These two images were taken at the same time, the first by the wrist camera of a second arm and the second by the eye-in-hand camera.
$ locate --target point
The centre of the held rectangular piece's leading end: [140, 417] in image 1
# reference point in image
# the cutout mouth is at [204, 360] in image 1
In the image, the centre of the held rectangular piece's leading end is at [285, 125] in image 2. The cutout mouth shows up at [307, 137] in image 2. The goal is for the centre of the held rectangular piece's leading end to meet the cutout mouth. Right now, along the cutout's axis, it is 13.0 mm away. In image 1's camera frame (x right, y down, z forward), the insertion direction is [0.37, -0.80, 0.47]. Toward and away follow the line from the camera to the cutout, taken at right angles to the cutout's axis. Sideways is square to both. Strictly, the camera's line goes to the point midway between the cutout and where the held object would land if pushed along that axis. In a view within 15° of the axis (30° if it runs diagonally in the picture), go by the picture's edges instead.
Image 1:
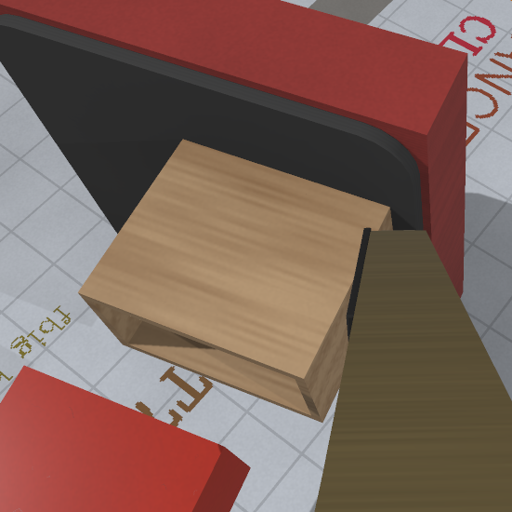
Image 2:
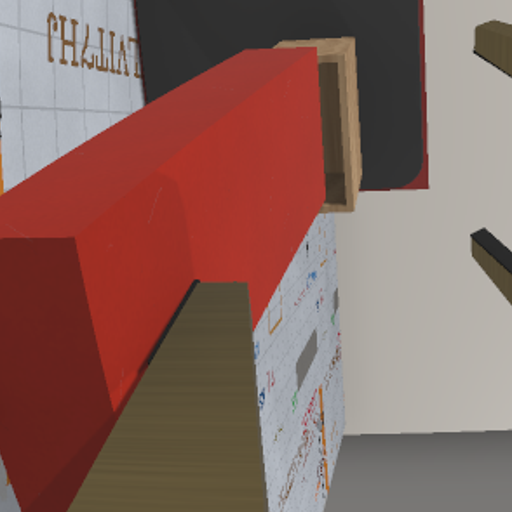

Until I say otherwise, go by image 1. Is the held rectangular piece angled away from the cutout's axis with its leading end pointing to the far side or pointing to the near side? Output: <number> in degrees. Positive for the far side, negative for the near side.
-4
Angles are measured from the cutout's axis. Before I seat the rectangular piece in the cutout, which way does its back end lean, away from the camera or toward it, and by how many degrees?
Away from the camera, by 4 degrees.
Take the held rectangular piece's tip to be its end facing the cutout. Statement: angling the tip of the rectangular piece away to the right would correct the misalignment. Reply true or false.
true
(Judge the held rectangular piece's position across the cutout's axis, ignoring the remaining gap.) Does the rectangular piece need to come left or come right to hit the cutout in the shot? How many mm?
Right, 4.6 mm
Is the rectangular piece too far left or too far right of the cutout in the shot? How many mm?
Left, 4.6 mm
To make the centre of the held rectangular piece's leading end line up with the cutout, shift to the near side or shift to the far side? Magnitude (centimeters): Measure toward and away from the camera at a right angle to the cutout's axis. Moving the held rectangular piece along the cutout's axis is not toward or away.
near side, 0.58 cm
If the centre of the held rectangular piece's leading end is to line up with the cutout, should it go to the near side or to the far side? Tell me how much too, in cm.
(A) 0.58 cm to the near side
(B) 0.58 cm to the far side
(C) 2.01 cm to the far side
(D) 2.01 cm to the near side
A
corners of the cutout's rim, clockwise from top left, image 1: [91, 301], [294, 379], [311, 415], [127, 344]
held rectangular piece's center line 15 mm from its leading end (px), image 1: [96, 498]
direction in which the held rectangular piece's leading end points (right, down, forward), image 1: [0.36, -0.84, 0.40]
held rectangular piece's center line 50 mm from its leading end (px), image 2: [227, 187]
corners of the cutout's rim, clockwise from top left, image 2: [266, 66], [337, 62], [346, 205], [279, 208]
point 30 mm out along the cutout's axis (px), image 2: [291, 168]
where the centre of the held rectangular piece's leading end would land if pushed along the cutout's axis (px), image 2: [293, 113]
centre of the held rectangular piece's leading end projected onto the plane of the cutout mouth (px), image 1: [178, 355]
